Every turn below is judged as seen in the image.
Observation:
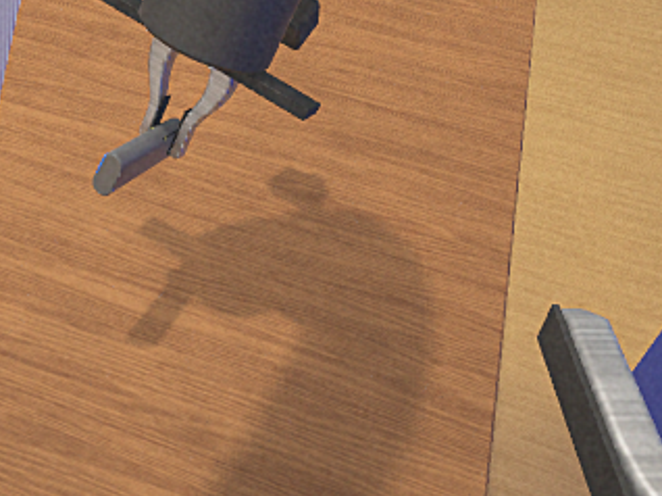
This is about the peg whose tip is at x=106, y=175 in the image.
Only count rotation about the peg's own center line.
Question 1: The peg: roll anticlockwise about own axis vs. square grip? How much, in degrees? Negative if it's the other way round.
-8
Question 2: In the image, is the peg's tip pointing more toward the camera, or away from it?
Toward
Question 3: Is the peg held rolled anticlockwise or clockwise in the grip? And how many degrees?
Clockwise, 8 deg
